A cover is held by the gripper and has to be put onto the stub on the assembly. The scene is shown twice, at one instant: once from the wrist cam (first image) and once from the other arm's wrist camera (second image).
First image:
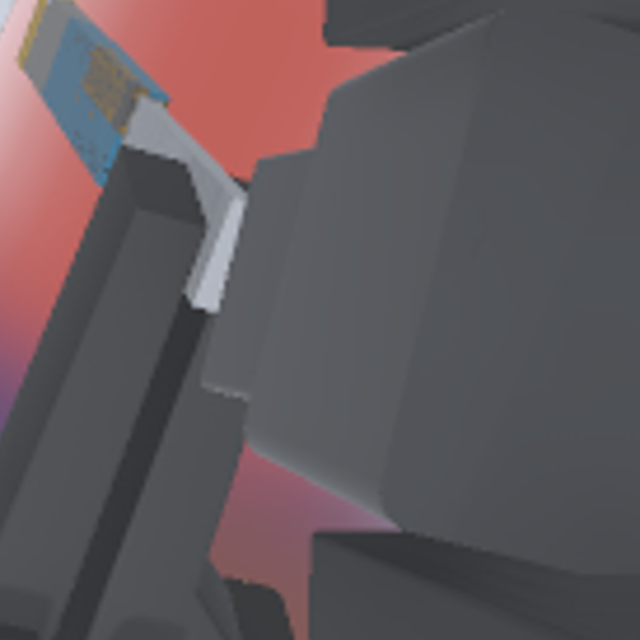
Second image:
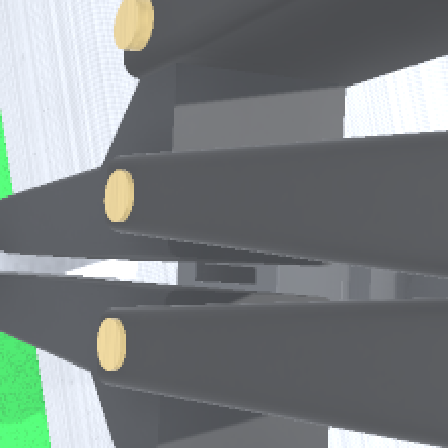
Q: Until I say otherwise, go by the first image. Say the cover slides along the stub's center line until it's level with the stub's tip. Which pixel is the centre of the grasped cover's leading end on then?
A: [228, 217]
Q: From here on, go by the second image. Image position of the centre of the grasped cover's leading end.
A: [225, 273]
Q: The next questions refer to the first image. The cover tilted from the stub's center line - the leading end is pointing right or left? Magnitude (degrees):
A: left, 5 degrees
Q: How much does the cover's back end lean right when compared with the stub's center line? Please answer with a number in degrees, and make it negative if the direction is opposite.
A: 5
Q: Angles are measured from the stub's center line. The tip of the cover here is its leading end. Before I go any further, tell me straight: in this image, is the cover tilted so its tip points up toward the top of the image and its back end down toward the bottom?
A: No
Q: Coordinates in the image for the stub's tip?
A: [225, 255]
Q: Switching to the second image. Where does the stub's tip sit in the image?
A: [113, 270]
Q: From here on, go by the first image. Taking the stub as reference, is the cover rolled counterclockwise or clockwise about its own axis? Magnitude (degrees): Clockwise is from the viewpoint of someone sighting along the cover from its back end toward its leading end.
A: counterclockwise, 3 degrees
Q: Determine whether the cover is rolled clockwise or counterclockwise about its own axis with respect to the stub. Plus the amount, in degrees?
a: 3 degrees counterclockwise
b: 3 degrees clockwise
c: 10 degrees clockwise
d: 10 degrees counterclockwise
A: a
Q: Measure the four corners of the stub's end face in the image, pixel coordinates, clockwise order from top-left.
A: [233, 197], [258, 205], [216, 312], [192, 305]
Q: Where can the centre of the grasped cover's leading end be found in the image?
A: [289, 287]
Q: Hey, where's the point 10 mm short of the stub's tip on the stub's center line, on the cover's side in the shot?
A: [248, 284]
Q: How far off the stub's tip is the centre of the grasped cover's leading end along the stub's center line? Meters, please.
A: 0.024 m
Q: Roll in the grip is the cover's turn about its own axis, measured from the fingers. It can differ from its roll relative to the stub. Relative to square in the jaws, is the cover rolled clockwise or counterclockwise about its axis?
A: clockwise
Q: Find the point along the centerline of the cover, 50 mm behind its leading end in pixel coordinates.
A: [561, 294]
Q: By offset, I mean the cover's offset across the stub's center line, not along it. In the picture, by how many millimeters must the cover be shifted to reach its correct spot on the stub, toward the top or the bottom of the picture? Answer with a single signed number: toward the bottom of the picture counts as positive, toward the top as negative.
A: +3 mm
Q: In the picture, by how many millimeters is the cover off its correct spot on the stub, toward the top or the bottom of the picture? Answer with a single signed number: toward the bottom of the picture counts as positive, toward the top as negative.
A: -3 mm
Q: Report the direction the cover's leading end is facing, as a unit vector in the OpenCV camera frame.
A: [-0.29, 0.01, 0.96]
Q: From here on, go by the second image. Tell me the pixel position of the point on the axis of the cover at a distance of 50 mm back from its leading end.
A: [365, 283]
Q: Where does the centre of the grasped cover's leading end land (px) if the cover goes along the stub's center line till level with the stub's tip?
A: [100, 264]
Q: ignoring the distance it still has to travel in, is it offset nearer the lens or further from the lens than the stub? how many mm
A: further from the lens, 3 mm
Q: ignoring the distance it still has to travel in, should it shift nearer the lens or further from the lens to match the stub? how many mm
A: nearer the lens, 3 mm
